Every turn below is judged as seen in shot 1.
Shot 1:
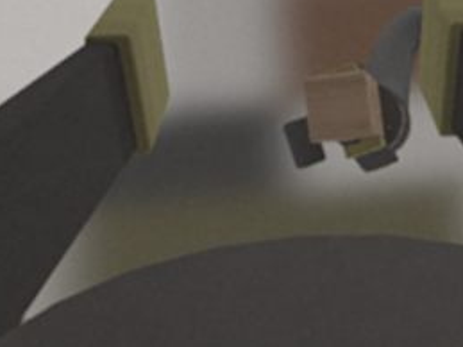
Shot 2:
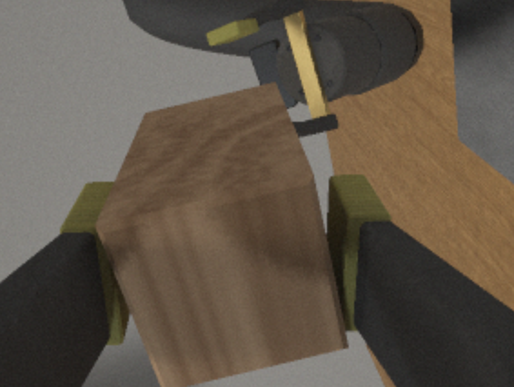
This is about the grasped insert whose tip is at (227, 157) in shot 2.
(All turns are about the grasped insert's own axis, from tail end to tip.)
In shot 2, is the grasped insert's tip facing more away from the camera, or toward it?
Away

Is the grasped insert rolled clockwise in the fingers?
Yes

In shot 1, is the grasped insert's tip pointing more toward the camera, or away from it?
Toward

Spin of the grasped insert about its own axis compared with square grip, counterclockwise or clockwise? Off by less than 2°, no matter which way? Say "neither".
Clockwise
